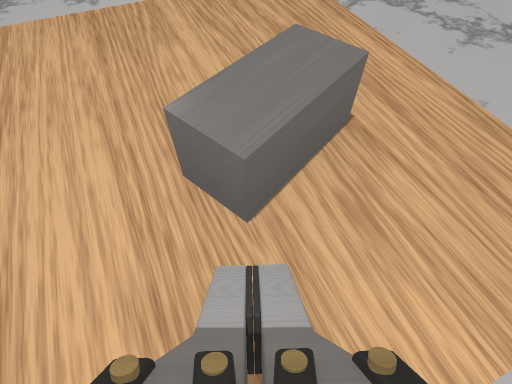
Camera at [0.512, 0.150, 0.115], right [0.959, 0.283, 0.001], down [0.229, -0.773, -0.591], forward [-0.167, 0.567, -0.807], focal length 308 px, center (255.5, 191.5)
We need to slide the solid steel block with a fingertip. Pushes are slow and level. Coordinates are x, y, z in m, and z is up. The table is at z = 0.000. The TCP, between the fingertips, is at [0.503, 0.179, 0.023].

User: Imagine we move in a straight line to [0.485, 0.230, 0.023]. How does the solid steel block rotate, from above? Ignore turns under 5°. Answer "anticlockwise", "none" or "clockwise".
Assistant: clockwise

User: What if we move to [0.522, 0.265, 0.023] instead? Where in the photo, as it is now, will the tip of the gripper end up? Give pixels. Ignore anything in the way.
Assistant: [350, 119]

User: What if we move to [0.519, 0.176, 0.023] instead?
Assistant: [303, 317]

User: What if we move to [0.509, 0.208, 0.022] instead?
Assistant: [292, 217]

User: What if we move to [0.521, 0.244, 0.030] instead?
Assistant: [346, 137]

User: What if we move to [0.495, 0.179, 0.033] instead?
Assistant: [227, 269]

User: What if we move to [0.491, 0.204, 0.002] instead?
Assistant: [243, 241]
